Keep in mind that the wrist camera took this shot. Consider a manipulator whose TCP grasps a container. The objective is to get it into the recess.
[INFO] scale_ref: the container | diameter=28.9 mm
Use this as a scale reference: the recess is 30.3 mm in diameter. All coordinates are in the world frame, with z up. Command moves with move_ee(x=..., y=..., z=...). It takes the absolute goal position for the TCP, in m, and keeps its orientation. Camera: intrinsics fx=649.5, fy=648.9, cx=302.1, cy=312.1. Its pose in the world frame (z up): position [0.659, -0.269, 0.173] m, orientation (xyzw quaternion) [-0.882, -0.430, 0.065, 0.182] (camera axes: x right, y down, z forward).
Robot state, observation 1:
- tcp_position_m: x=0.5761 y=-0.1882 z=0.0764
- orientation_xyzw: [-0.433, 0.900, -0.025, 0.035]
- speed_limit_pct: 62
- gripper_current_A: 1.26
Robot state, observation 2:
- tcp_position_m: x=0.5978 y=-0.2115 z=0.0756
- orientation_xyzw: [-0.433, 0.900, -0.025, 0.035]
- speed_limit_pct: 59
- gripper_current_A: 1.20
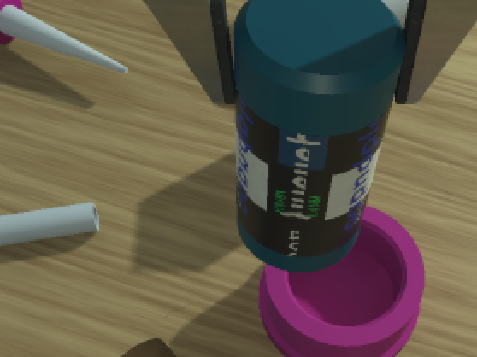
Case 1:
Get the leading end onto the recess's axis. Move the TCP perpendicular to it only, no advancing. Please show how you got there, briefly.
Now at x=0.5978 y=-0.2115 z=0.0756
Move by x=0.0108 y=0.0080 z=0.0000
x: 0.5978 + 0.0108 = 0.6086
y: -0.2115 + 0.0080 = -0.2035
z: 0.0756 + 0.0000 = 0.0756
So: move_ee(x=0.6086, y=-0.2035, z=0.0756)
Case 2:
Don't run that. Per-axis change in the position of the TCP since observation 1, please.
x=0.0217 y=-0.0233 z=-0.0008
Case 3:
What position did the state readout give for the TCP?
x=0.5978 y=-0.2115 z=0.0756
